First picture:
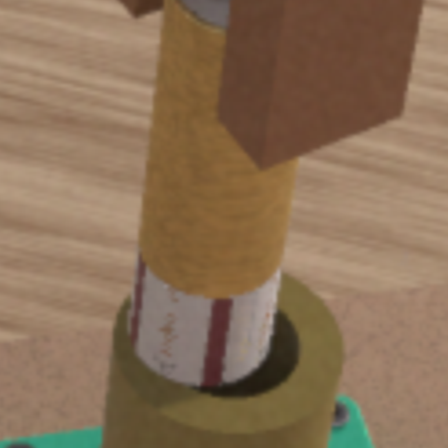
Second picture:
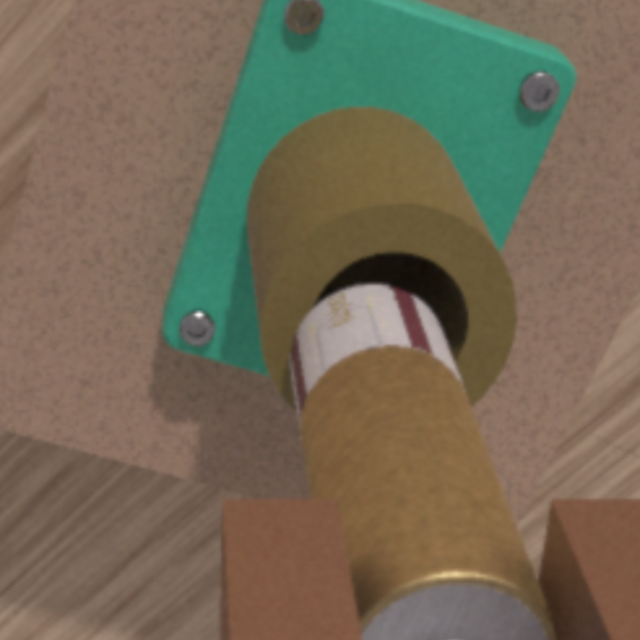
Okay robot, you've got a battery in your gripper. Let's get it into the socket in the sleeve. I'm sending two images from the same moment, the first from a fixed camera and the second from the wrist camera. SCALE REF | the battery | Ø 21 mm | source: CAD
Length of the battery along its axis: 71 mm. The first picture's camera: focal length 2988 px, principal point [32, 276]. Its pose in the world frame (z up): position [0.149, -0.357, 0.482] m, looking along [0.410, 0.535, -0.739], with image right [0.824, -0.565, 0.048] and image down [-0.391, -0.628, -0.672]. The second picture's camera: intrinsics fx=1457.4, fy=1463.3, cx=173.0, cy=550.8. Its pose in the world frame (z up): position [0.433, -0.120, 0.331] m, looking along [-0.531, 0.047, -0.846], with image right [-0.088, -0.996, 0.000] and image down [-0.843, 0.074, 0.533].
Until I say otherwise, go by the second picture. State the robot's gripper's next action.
Shift the battery 3.8 mm to the right and 2.5 mm nearer to the camera. Then guide it straight in.
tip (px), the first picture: [198, 333]
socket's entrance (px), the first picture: [228, 343]
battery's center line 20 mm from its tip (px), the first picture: [211, 241]
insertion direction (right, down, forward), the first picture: [-0.05, 0.67, 0.74]
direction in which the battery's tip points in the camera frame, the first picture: [-0.05, 0.67, 0.74]
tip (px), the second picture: [367, 356]
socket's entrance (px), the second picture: [388, 328]
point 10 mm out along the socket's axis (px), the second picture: [398, 359]
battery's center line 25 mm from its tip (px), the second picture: [390, 444]
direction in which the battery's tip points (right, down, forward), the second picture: [0.00, -0.53, 0.85]
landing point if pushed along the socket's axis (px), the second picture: [366, 352]
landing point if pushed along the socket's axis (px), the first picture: [198, 339]
